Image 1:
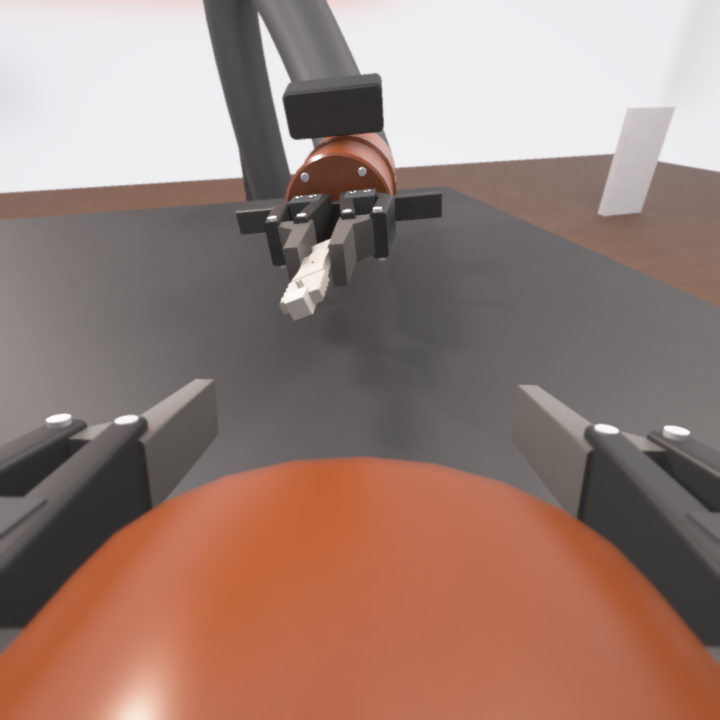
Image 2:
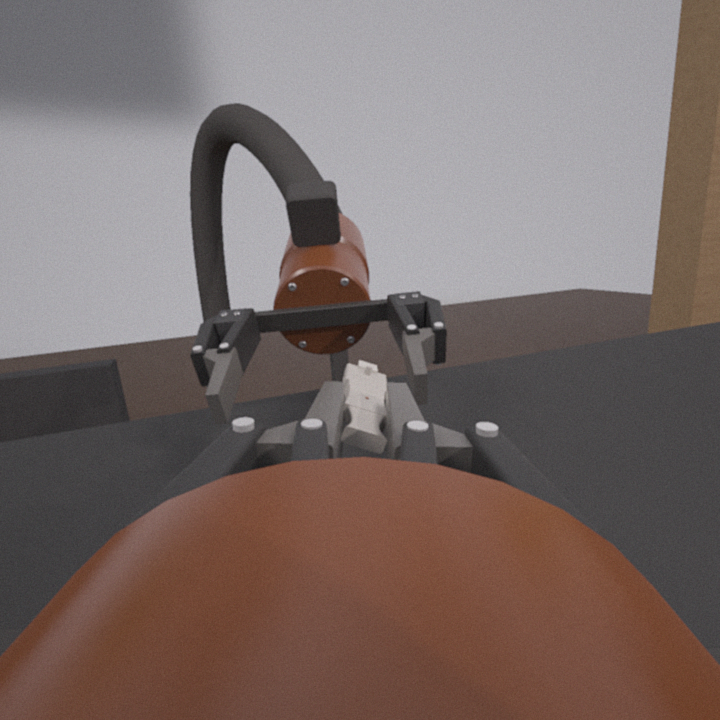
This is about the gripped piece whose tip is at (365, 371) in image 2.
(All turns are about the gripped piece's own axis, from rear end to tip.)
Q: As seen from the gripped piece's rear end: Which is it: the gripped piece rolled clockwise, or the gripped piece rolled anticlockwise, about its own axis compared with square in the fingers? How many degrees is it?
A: 17.1 degrees clockwise

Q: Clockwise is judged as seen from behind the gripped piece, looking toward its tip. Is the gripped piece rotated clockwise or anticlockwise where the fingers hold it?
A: Clockwise

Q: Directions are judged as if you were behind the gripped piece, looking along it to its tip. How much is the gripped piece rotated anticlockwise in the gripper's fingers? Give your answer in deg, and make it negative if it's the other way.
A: -17.1
